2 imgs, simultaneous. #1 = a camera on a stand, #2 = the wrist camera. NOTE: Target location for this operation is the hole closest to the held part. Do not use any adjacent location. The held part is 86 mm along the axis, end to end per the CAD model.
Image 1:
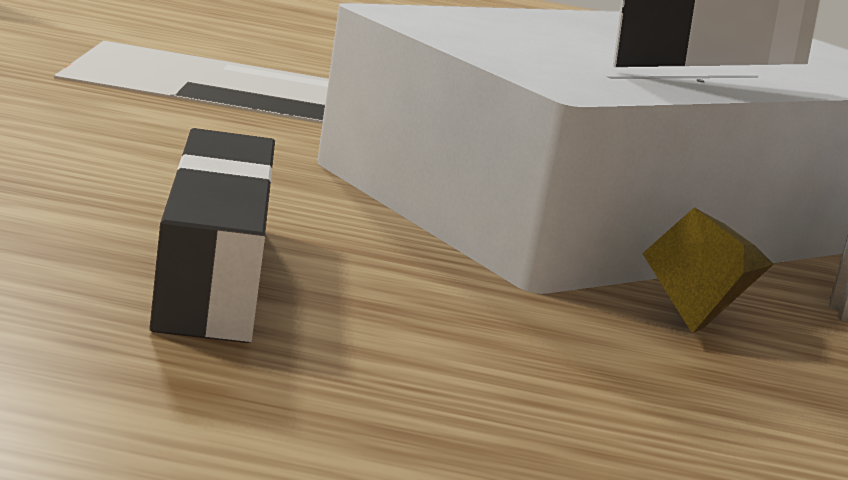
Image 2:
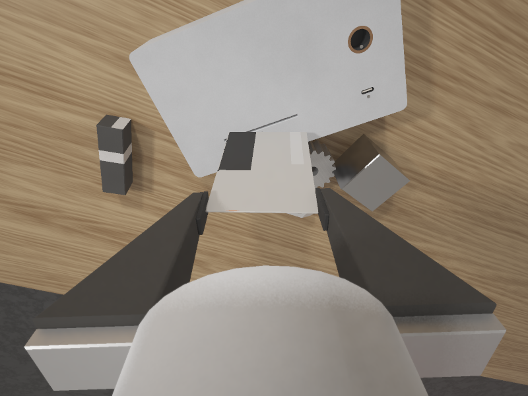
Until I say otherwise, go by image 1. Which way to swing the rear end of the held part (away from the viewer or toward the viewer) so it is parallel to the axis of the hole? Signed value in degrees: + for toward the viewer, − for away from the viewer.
-5

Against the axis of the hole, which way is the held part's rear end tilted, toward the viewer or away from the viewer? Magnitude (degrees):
Toward, 5 degrees

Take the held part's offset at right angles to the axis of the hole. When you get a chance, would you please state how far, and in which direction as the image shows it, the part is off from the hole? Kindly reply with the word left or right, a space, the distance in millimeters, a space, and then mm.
right 5.0 mm

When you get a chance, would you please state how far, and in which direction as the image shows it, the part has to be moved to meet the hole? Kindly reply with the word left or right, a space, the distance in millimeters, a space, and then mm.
left 5.0 mm

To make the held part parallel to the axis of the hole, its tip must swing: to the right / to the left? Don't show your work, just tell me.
Left

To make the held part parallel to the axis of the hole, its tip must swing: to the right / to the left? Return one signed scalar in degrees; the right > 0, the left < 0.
-4

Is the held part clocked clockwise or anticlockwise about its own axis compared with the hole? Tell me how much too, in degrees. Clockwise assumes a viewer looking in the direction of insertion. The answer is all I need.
Clockwise, 18 degrees
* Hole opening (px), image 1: [688, 77]
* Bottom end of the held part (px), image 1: [712, 65]
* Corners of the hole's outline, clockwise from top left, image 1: [611, 77], [756, 75], [759, 77], [615, 78]
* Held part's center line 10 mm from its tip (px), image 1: [718, 26]
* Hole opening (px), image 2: [260, 128]
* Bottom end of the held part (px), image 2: [267, 132]
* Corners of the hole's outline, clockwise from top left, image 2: [225, 139], [295, 114], [296, 116], [226, 140]
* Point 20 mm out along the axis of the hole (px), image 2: [261, 140]
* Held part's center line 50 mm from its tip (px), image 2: [264, 171]
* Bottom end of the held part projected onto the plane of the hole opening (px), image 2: [267, 130]
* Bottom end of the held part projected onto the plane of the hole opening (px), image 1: [708, 80]

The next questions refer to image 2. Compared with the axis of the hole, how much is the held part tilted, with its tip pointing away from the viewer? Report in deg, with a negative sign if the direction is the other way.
-1

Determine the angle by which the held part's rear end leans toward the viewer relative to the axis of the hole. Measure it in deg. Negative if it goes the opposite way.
-1

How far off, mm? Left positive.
-4.6 mm

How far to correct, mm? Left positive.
4.6 mm
